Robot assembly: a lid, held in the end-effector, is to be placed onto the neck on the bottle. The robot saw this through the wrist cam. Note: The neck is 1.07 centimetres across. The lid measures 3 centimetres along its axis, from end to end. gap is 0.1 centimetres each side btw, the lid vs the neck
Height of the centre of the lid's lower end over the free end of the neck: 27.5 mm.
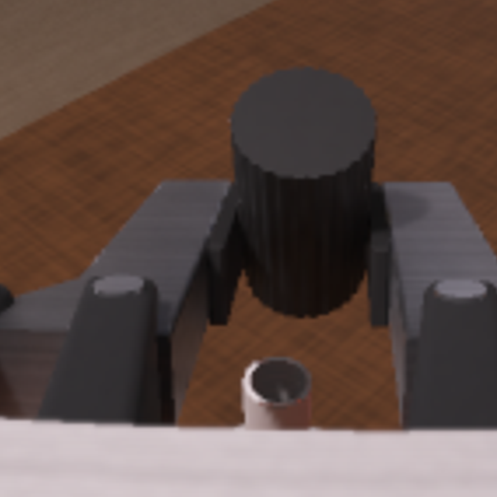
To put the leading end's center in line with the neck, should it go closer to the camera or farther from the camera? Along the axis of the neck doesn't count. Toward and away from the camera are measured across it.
farther
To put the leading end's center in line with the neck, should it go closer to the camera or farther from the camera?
farther
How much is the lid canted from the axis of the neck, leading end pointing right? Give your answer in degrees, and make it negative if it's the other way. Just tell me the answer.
2
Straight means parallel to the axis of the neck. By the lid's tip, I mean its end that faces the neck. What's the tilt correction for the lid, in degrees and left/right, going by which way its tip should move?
2° left
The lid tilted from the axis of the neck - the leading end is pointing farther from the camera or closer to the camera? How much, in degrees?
farther, 16°
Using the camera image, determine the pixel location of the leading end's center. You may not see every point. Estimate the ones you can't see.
(304, 266)
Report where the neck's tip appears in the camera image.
(278, 380)
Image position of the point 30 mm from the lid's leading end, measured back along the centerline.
(303, 120)
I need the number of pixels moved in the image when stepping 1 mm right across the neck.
6.5
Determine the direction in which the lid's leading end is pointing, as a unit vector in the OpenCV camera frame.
[-0.04, 0.62, 0.78]
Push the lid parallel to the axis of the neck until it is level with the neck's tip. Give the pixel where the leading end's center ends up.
(299, 400)
